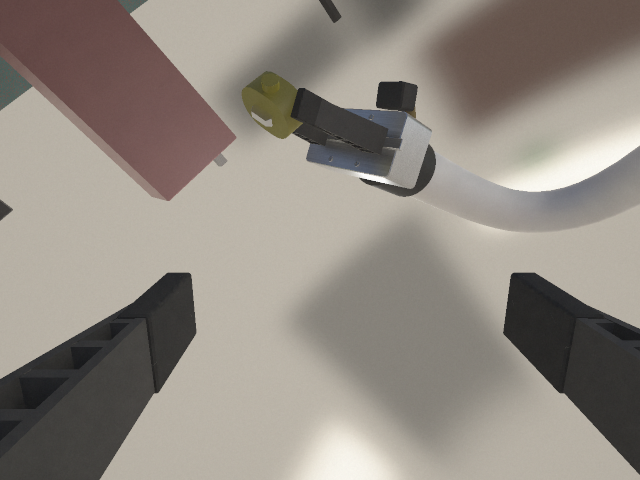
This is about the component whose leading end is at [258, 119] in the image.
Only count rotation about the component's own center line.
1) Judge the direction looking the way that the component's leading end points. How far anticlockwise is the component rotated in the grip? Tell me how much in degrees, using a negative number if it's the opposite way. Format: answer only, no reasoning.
+32
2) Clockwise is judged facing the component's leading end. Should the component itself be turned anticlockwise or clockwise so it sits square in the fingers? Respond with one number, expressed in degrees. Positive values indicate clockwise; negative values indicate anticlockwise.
-32
